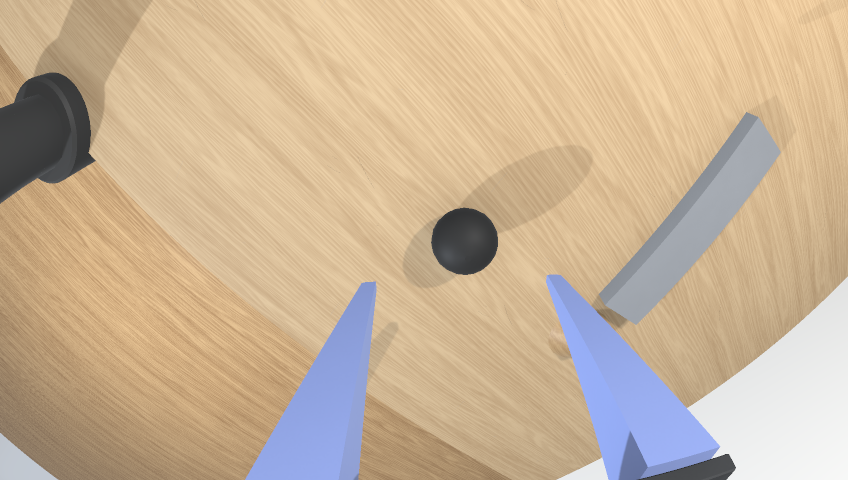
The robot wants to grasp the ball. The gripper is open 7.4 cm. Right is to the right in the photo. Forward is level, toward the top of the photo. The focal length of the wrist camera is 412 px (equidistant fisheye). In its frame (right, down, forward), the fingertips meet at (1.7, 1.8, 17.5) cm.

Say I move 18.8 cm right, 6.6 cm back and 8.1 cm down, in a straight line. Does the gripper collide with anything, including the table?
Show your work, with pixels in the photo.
Path of the gripper's tip: (462, 282) to (683, 285)
Height above the table: 10.9 cm to 2.7 cm
Nothing is in the way.
Answer: No
